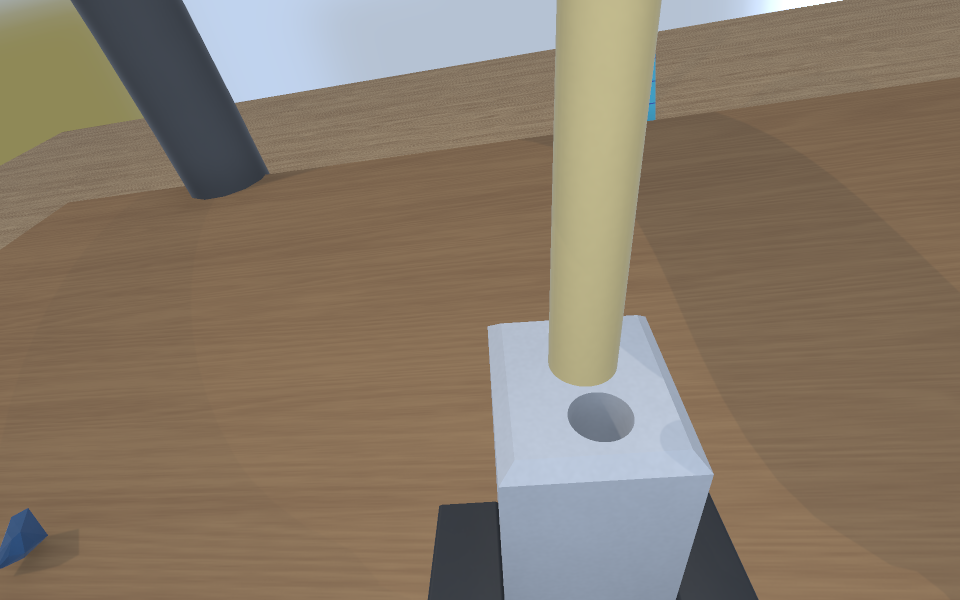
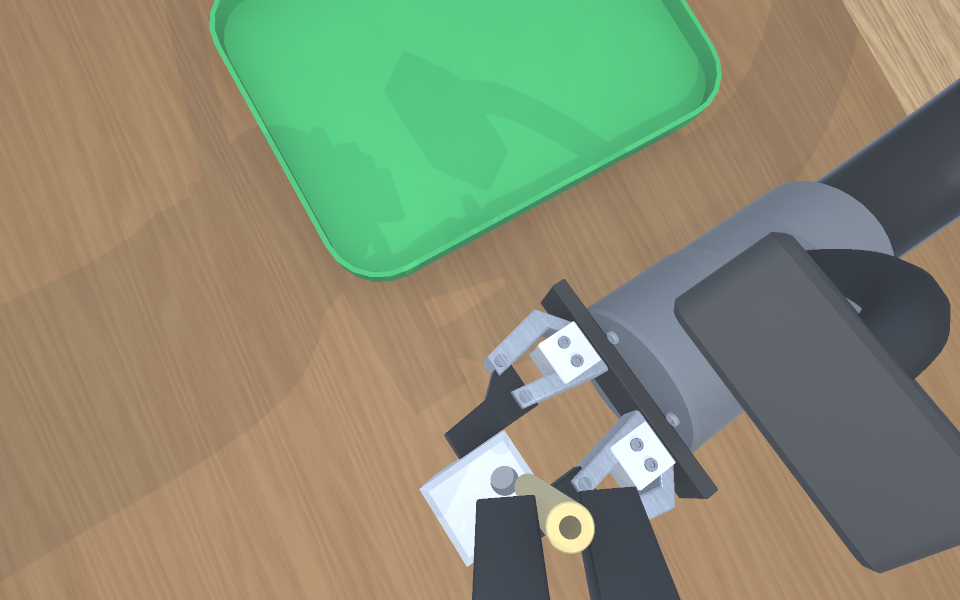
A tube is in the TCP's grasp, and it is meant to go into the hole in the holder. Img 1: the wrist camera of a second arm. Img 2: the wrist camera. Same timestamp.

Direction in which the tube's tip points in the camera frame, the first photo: [0.05, 0.80, 0.59]
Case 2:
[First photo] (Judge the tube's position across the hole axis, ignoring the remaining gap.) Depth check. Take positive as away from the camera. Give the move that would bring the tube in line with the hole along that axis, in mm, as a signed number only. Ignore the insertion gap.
+4.9
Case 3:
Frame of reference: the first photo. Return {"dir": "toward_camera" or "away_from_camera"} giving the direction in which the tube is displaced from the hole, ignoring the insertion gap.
{"dir": "toward_camera"}
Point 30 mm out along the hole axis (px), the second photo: (511, 490)
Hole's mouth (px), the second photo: (504, 480)
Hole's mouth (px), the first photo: (600, 416)
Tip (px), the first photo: (582, 362)
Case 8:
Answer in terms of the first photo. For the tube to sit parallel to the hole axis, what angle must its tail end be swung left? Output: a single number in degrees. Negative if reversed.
0
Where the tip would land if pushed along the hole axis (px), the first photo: (576, 443)
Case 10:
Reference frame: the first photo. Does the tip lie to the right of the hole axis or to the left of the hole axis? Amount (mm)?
Left, 2.6 mm
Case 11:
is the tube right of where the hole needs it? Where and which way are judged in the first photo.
no
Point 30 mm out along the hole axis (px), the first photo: (623, 196)
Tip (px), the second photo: (528, 487)
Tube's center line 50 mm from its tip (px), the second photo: (553, 511)
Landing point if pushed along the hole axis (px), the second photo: (523, 483)
